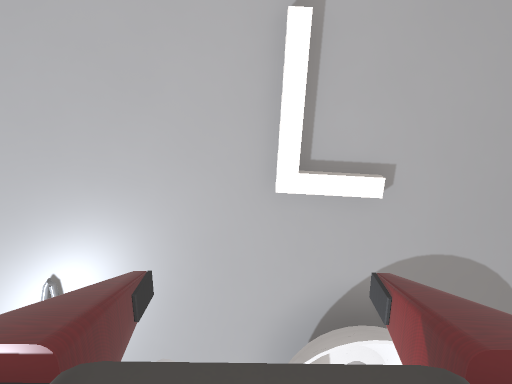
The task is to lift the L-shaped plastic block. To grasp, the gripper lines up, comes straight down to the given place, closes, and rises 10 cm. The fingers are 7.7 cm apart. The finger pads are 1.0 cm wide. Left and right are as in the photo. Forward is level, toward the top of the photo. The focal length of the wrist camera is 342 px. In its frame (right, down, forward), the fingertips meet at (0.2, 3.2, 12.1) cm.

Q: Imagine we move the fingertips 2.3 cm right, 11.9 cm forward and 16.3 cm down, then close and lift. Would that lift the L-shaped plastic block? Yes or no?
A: Yes
